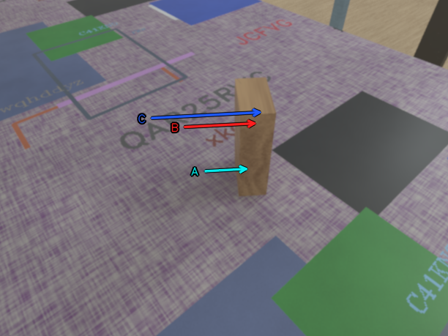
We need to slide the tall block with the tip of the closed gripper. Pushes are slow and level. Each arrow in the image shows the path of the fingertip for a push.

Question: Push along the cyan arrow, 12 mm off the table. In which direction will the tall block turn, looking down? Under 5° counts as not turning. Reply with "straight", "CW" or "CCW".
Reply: CCW
